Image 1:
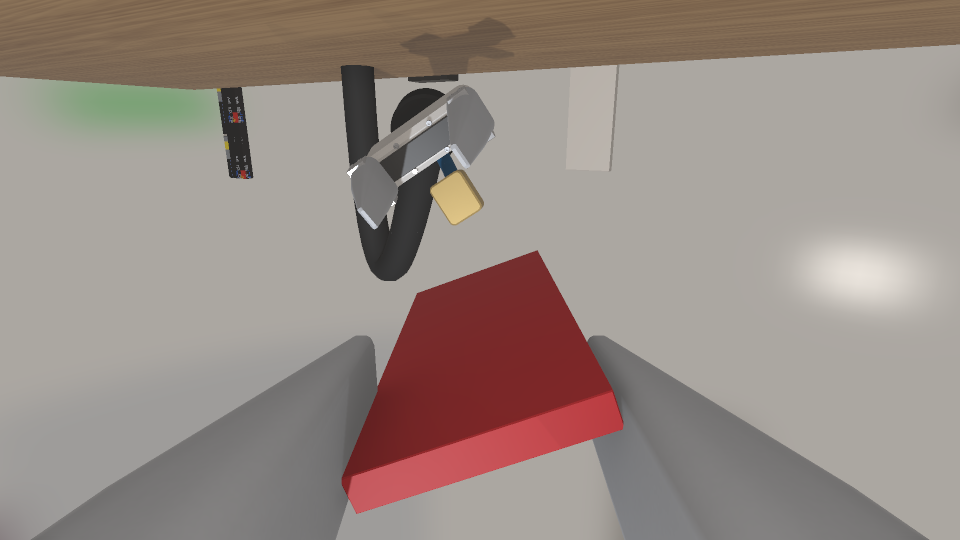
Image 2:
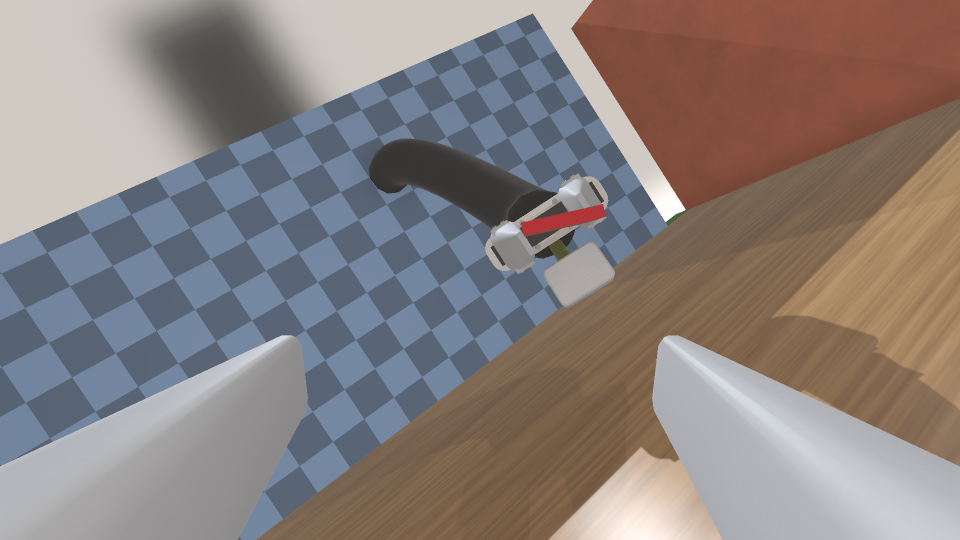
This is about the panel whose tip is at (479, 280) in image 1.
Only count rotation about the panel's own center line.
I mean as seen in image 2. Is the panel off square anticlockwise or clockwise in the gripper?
Clockwise

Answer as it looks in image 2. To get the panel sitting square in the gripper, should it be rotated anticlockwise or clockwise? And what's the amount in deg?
Anticlockwise, 20°

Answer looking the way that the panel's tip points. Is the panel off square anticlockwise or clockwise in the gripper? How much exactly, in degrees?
Anticlockwise, 20°
